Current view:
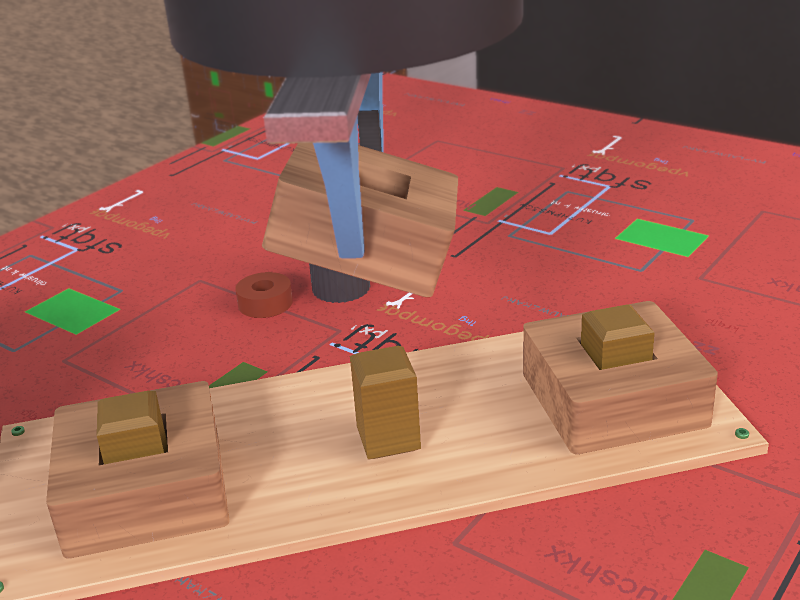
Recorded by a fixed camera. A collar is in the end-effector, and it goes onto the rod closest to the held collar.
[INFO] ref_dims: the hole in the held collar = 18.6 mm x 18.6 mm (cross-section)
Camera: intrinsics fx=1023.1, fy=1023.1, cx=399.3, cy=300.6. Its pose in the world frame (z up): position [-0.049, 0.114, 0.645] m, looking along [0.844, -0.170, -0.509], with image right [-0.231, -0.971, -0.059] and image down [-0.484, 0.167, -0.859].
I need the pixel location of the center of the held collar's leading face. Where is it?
(356, 241)
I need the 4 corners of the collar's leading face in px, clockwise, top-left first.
(290, 190), (438, 234), (432, 299), (260, 249)
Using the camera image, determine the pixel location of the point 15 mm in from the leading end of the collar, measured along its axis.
(371, 191)
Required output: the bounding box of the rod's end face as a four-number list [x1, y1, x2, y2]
[357, 345, 407, 375]
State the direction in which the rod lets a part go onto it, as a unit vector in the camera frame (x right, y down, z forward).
[0.06, 0.86, 0.51]
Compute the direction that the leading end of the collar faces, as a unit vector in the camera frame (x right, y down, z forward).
[-0.28, 0.86, 0.43]
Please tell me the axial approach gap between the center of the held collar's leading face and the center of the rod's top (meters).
0.0370 m
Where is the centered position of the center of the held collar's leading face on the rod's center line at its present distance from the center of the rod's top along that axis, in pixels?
(372, 245)
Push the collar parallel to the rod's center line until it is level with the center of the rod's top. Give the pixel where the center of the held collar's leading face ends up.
(366, 355)
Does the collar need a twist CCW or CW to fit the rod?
It needs an 18° twist CCW.
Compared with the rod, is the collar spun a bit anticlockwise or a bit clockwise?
clockwise
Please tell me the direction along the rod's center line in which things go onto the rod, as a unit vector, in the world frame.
[0.00, 0.00, -1.00]
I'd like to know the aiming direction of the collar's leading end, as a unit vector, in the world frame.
[0.01, 0.34, -0.94]
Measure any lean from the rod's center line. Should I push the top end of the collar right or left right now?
Left
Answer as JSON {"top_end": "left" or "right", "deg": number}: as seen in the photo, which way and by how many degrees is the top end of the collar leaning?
{"top_end": "right", "deg": 20}
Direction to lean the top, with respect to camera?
Toward the camera.
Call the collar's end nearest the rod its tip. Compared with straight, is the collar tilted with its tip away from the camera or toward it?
It's tilted with its tip toward the camera.
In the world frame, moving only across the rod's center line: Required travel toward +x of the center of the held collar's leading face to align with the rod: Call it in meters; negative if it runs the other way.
-0.0040
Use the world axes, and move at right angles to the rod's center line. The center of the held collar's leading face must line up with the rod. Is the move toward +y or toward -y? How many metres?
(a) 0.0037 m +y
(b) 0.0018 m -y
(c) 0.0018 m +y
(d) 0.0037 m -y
d
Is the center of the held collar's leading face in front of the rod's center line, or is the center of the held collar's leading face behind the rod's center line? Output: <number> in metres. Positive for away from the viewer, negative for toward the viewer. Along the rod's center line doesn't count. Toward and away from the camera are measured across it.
0.0034
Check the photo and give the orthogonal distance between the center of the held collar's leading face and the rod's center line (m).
0.0055 m
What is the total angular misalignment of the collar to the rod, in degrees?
20°
